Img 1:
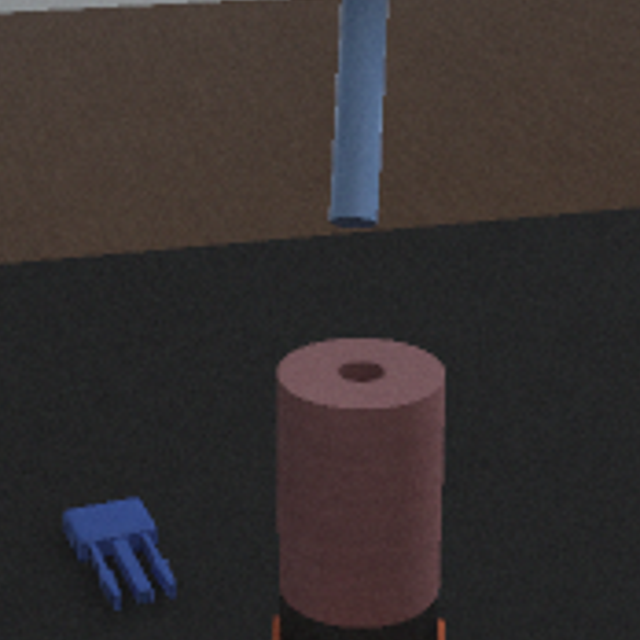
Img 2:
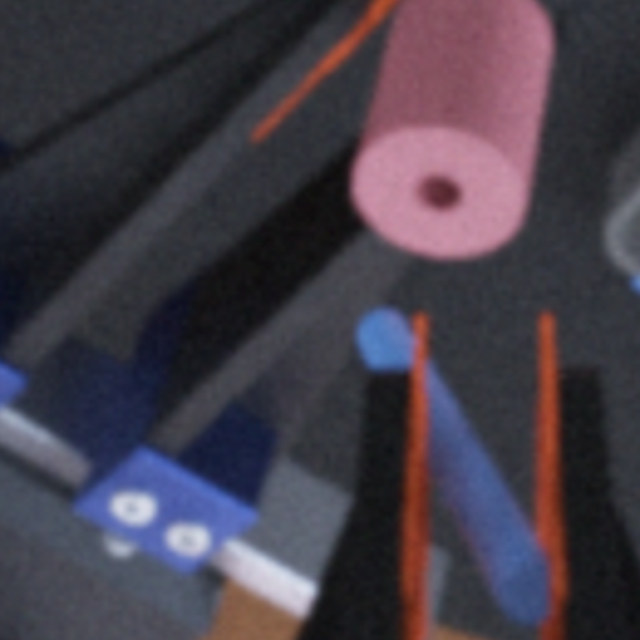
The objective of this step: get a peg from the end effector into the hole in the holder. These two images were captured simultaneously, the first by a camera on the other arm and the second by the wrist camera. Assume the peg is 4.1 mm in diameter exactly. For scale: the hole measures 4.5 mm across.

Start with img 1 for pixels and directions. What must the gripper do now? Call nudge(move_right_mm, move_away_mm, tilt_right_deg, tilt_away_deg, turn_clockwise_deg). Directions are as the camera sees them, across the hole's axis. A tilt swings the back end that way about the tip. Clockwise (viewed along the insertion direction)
nudge(0.8, 3.1, -2, -34, 0)
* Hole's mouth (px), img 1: (361, 371)
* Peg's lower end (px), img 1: (353, 222)
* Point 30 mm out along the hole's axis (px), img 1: (364, 50)
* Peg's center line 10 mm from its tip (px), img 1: (358, 112)
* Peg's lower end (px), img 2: (382, 333)
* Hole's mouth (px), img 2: (438, 192)
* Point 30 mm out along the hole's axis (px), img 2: (382, 454)
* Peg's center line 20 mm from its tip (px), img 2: (436, 427)
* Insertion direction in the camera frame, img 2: [0.15, -0.57, 0.81]
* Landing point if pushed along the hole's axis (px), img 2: (411, 206)
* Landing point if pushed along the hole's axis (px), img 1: (351, 386)

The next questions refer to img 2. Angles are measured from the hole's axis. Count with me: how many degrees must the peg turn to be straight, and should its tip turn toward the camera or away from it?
29.9 degrees, toward the camera.

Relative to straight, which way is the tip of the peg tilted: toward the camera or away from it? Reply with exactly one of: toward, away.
away

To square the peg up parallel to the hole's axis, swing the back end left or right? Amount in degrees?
16.4° left

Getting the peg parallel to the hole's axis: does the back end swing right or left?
Left

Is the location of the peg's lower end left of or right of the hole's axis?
Left
